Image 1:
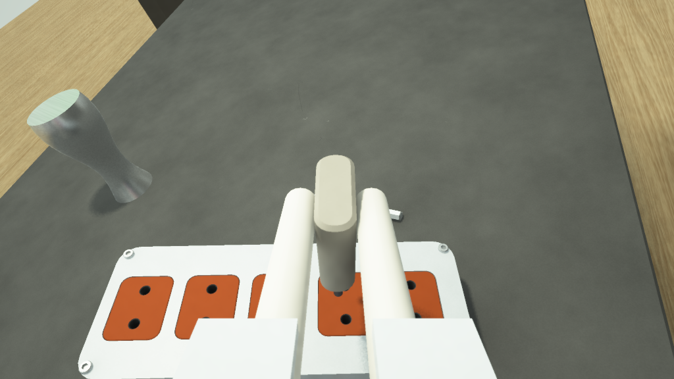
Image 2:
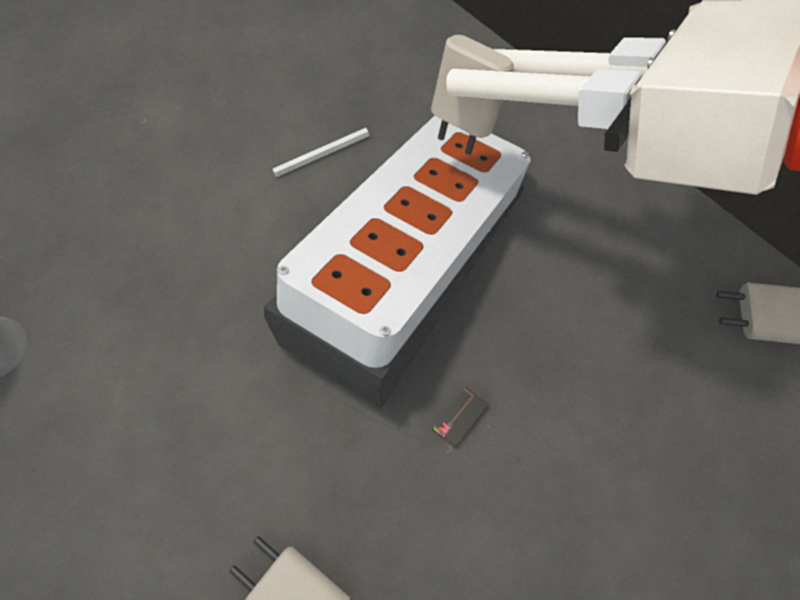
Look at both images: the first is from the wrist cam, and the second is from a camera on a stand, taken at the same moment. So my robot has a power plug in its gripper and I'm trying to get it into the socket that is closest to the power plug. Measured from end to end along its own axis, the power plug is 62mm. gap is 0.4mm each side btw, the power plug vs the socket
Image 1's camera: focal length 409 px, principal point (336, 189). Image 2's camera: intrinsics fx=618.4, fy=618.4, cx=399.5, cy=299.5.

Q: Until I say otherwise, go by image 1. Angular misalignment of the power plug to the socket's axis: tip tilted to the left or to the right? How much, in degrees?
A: right, 1 degree
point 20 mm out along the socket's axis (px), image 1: (345, 283)
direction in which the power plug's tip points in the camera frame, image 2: [-0.15, 0.60, 0.79]
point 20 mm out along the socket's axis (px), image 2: (453, 154)
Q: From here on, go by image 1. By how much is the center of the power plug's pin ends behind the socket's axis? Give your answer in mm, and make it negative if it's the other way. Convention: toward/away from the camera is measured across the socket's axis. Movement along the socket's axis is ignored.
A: 0
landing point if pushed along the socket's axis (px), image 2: (443, 182)
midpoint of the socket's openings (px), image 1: (345, 302)
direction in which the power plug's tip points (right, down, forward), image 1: [0.02, 0.67, 0.74]
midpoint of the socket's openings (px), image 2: (446, 179)
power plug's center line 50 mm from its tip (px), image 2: (474, 71)
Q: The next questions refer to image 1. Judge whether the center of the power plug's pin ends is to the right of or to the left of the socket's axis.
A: left
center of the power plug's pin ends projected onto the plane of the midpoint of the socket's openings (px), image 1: (338, 303)
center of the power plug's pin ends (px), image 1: (338, 275)
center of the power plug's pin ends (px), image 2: (454, 145)
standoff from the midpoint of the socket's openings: 29 mm
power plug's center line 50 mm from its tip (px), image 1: (335, 208)
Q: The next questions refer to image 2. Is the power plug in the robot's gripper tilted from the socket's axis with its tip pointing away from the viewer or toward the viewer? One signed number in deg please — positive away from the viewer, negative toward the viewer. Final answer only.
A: 1
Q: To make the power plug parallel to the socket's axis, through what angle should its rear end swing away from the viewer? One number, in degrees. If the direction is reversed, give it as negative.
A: 1
